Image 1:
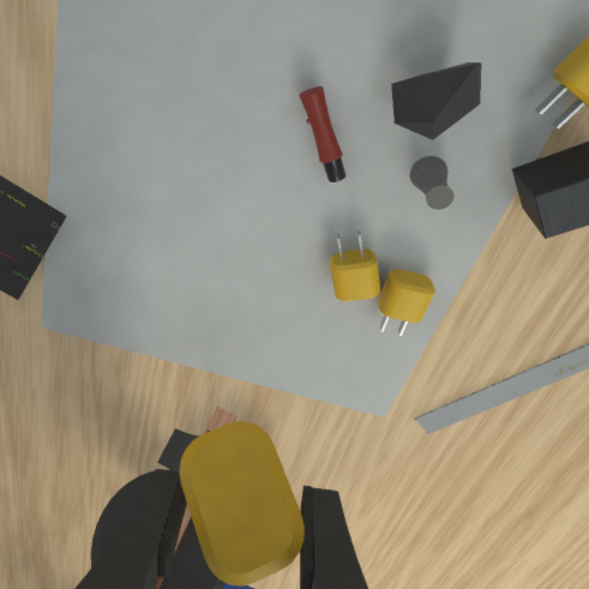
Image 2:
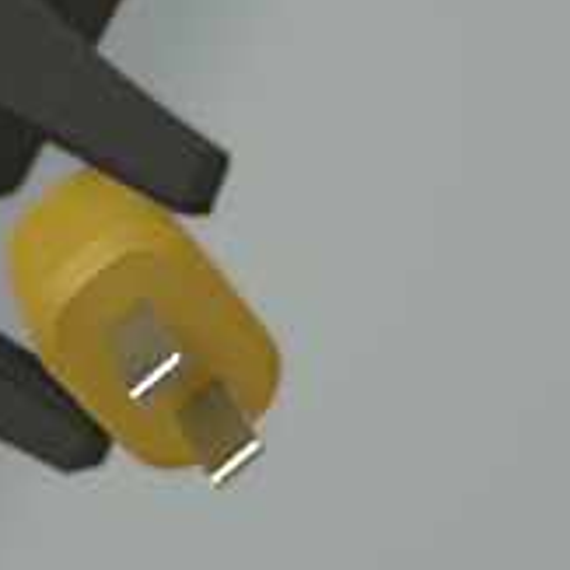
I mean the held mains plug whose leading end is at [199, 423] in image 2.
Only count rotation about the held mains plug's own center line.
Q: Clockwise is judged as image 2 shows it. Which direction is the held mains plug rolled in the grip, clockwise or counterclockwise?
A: Clockwise
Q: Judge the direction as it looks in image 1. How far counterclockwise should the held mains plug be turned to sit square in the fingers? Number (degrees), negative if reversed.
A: -28
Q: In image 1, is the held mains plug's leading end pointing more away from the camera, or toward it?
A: Away
